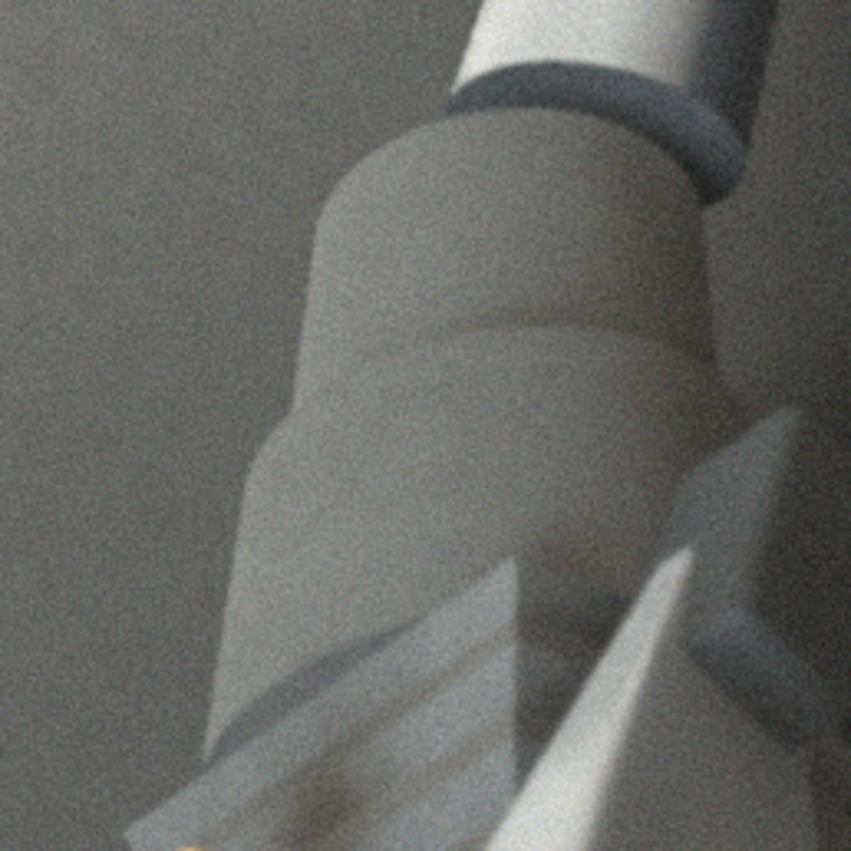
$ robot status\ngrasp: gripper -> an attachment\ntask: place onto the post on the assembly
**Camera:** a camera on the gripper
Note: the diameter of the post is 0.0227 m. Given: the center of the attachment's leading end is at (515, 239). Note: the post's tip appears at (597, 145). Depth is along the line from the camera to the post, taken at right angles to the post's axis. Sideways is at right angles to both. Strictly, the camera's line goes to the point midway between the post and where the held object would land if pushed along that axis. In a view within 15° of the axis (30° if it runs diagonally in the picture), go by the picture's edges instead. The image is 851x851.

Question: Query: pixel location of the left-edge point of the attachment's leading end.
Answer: (316, 227)
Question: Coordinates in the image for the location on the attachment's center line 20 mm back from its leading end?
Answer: (512, 469)
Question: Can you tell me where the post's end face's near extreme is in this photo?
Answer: (622, 68)
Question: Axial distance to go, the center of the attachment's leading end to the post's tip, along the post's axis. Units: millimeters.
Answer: 7.1 mm
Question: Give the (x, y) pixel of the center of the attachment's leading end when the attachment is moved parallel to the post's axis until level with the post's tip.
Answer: (540, 158)
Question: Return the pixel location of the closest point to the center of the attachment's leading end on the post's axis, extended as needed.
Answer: (575, 227)
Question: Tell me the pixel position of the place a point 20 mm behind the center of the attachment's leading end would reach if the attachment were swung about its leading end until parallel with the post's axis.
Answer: (434, 506)
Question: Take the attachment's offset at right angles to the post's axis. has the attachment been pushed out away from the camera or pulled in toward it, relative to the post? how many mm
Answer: pushed out away from the camera, 3.9 mm
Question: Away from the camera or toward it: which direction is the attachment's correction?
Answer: Toward the camera.
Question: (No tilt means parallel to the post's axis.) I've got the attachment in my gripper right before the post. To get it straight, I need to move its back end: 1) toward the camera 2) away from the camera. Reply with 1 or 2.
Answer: 2
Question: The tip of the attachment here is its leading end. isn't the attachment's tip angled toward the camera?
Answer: no
